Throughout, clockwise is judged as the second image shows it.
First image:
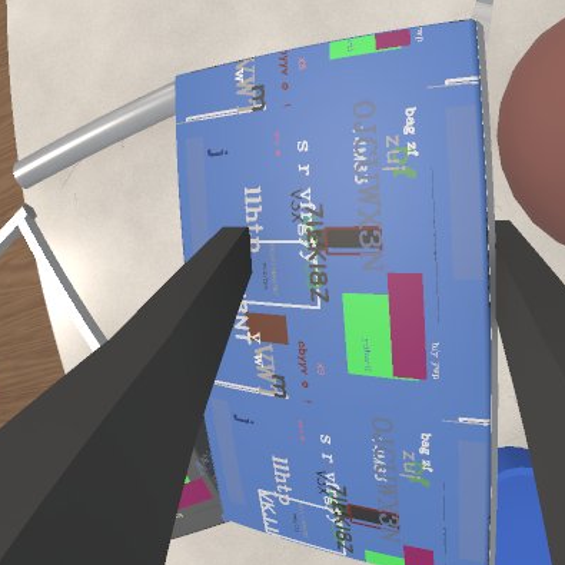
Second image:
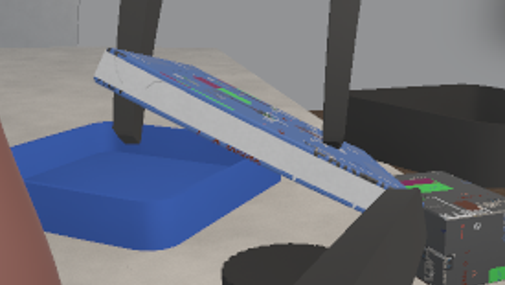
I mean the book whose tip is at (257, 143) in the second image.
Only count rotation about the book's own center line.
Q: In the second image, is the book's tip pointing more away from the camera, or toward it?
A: toward

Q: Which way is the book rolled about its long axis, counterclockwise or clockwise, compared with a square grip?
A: clockwise

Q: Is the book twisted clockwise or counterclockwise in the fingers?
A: clockwise
